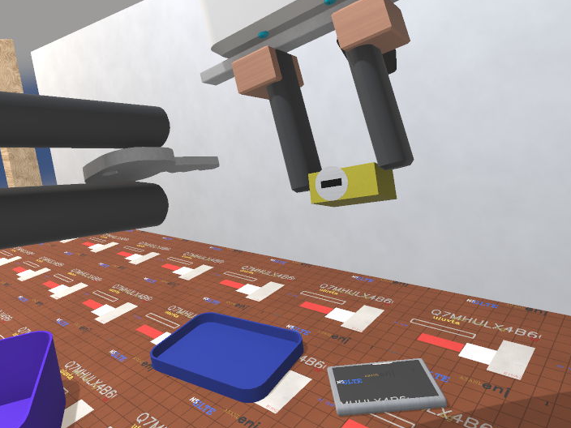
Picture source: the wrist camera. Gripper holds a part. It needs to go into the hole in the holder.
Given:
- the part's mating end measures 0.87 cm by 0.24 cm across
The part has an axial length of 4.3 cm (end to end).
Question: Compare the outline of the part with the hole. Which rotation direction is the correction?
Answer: Clockwise
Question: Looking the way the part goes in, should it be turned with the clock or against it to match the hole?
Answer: With it
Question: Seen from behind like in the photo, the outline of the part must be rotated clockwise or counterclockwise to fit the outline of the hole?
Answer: clockwise
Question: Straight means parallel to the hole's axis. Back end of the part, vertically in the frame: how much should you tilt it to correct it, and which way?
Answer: 10°, up
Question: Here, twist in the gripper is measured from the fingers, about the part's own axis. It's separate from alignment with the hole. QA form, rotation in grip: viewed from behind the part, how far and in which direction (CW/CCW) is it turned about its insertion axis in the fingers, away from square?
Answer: 20° CCW
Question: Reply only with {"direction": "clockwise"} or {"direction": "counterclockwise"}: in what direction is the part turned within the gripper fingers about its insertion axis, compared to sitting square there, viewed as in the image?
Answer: {"direction": "counterclockwise"}
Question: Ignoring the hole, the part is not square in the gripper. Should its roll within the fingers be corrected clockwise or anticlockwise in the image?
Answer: Clockwise
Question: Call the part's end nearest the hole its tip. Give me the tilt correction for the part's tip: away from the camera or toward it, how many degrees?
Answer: Away from the camera, 3°
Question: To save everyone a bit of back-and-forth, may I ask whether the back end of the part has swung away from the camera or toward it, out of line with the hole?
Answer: Away
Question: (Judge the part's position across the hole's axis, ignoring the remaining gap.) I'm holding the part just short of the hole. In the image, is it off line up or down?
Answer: down
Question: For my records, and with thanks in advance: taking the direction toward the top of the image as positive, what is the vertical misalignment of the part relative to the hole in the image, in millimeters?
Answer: -2.8 mm
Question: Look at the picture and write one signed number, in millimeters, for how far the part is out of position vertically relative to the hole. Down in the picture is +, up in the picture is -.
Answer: +2.8 mm
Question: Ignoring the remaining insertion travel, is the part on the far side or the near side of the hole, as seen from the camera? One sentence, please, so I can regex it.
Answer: It is on the far side.
